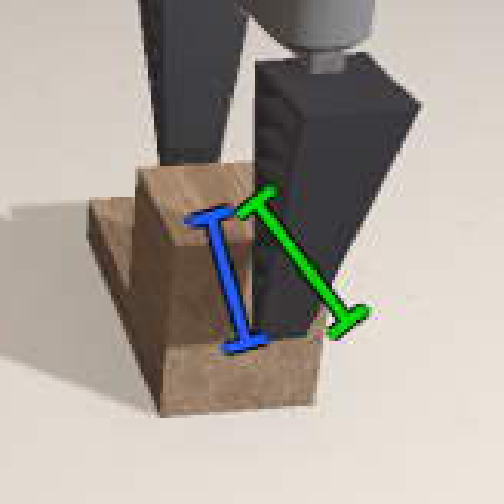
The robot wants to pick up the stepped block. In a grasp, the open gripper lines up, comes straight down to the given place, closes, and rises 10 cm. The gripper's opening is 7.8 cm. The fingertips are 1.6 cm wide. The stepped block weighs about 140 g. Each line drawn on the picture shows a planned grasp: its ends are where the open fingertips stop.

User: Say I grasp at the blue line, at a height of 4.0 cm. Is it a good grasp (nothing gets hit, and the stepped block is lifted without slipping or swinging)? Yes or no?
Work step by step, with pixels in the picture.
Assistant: Open fingertips: (210, 216) and (246, 343)
Way in: clear.
The fingers overlap it by 2.6 cm from their tips.
Width at the pads: 5.2 cm
Once gripped, the pads press on it about 5° from head-on.
Weight: about 140 g
Center of mass: (212, 278), 1.5 cm horizontally from the middle of where it's gripped
The pads can hold that.
Answer: Yes
